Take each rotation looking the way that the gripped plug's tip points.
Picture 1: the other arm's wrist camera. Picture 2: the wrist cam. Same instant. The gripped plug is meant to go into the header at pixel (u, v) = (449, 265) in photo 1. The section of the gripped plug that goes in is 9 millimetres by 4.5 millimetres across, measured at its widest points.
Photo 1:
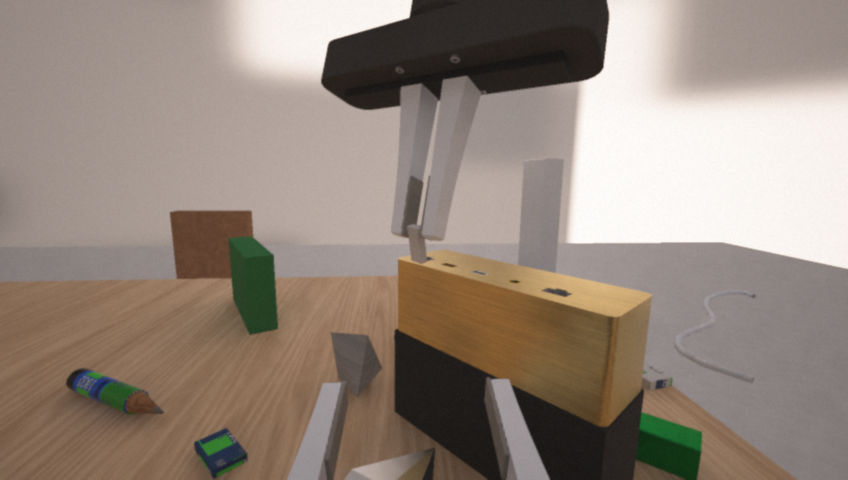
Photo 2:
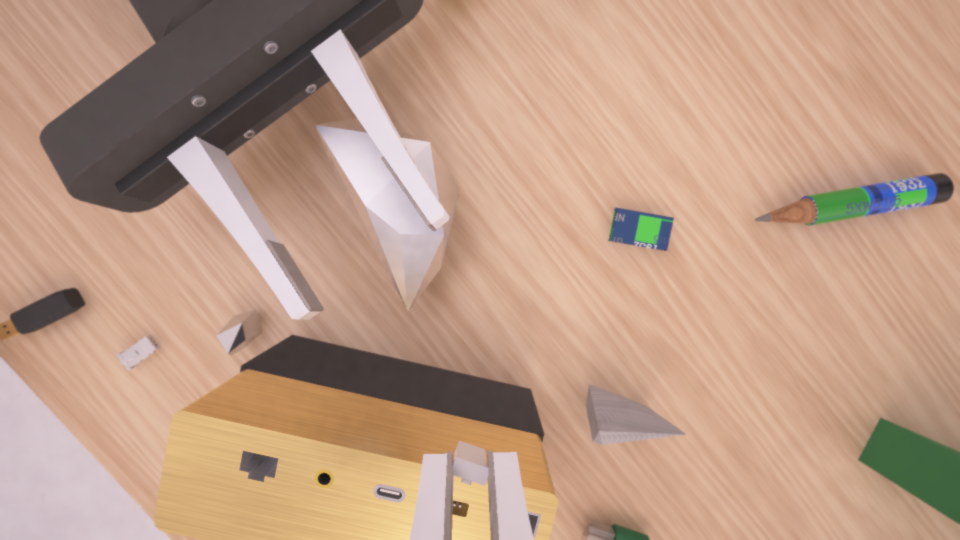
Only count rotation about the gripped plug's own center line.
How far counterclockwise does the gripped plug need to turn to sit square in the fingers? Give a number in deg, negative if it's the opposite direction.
19

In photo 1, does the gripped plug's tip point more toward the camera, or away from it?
away

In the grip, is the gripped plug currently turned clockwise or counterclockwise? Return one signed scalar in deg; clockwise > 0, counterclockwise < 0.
19
